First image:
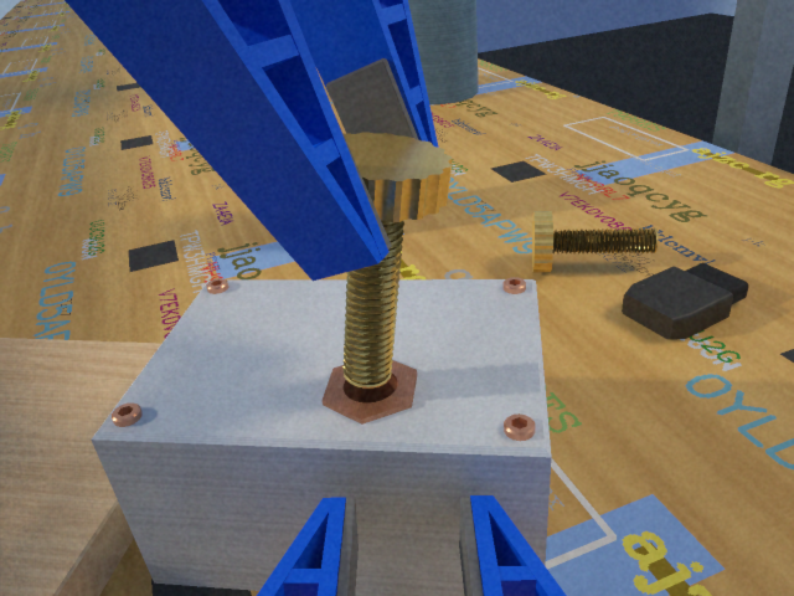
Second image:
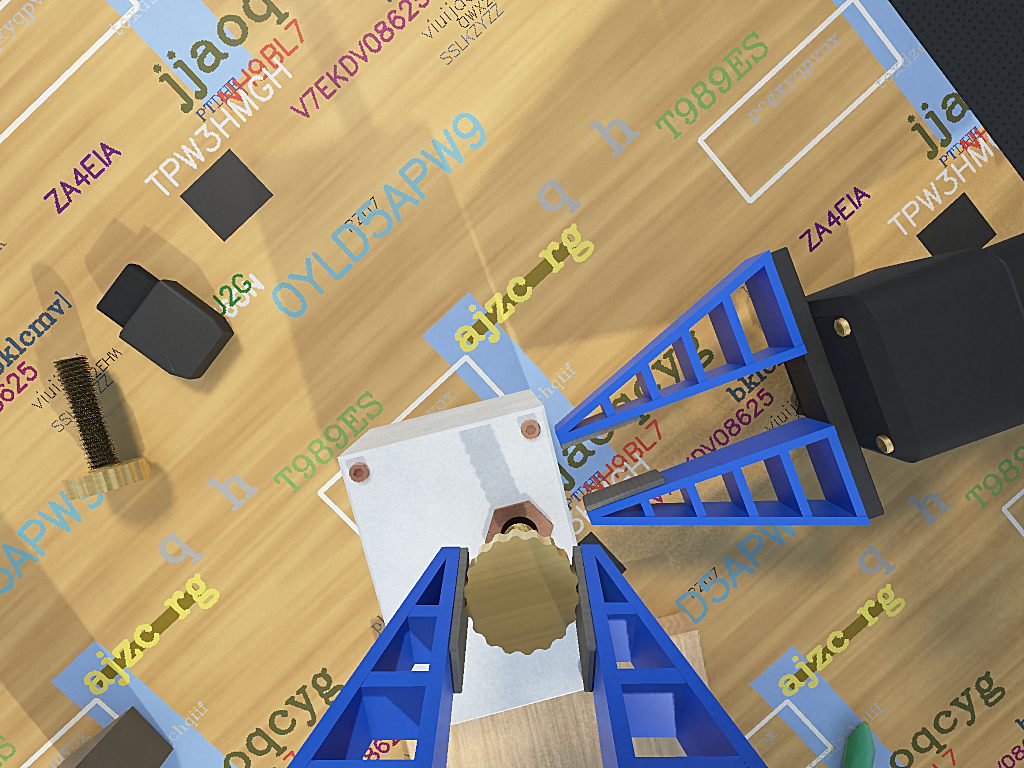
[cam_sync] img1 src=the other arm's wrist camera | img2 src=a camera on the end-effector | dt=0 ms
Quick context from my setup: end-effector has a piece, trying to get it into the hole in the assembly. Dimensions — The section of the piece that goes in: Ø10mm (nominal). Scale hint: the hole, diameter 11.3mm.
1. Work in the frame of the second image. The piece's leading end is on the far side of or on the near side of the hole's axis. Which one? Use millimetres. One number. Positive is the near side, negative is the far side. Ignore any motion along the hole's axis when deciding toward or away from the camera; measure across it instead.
-0.4
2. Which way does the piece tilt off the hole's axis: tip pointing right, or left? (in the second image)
Right
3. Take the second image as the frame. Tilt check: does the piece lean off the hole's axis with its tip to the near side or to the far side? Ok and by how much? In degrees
Far side, 9°
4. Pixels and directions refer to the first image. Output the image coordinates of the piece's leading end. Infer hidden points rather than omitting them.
[367, 374]
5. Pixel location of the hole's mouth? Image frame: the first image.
[370, 384]
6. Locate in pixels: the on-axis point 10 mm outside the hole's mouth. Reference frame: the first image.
[365, 345]
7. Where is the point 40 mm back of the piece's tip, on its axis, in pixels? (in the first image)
[378, 188]
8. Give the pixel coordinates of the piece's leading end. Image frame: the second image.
[520, 539]
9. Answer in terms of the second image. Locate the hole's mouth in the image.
[519, 535]
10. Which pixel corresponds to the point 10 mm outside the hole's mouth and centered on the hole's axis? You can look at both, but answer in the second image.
[521, 548]
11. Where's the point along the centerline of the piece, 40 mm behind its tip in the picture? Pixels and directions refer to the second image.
[521, 585]
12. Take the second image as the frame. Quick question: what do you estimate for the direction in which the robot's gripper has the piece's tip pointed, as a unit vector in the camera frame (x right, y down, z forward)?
[0.01, 0.05, 1.00]
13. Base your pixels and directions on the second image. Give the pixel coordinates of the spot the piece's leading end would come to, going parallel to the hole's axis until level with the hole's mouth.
[519, 536]
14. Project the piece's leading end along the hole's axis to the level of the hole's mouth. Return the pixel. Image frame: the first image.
[368, 384]
